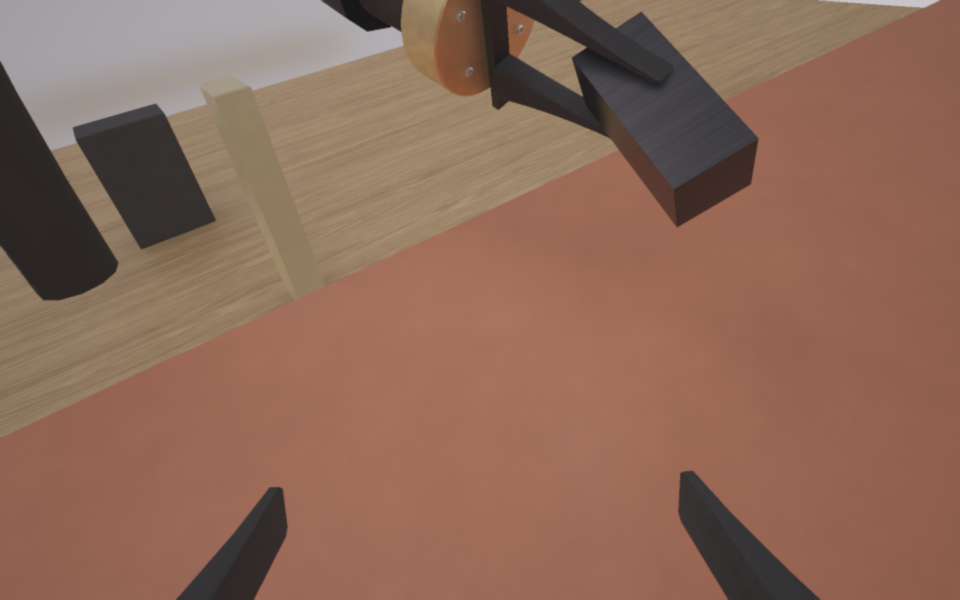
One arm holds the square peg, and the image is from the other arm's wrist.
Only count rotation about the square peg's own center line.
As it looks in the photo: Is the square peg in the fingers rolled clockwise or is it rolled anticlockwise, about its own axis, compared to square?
anticlockwise

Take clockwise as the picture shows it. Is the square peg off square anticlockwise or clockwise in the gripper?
anticlockwise

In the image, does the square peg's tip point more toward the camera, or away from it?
toward

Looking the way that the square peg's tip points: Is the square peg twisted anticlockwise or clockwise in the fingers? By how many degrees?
clockwise, 16 deg

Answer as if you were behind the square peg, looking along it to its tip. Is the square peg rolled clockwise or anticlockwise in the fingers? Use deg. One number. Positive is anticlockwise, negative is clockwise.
-16
